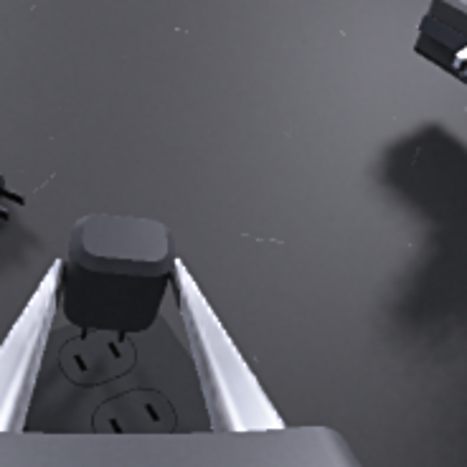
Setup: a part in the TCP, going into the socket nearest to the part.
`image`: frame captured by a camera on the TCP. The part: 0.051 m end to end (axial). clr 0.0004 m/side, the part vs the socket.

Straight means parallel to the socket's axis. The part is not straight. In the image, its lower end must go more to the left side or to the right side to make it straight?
right
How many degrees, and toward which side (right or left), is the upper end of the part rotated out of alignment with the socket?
7° to the right
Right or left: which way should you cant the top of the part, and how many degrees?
Left, 7 degrees
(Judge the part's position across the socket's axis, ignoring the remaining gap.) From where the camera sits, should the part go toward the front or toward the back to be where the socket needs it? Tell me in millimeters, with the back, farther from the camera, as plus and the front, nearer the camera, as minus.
-5.0 mm
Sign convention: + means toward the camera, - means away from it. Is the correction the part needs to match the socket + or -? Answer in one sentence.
The correction is +.
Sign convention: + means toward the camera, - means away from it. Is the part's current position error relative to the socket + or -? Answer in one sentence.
The error is -.
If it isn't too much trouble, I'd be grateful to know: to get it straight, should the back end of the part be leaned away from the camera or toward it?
Away
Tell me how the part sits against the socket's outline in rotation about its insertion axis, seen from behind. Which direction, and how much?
Clockwise, 26 degrees
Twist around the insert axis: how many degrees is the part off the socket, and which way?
26°, clockwise
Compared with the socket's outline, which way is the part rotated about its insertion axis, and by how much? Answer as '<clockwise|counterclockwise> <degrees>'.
clockwise 26
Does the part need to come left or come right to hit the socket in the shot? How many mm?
Left, 1.5 mm
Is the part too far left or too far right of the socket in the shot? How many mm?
Right, 1.5 mm
